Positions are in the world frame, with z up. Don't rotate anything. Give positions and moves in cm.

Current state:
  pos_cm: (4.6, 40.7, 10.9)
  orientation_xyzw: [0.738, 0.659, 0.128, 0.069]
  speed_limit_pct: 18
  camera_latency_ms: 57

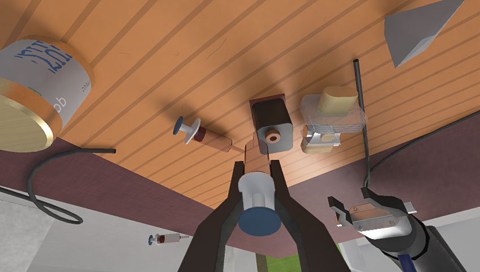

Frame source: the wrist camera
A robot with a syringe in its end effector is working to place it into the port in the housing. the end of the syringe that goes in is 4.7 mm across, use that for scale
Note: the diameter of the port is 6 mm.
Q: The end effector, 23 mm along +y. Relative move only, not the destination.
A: (0.0, 2.3, 0.0)
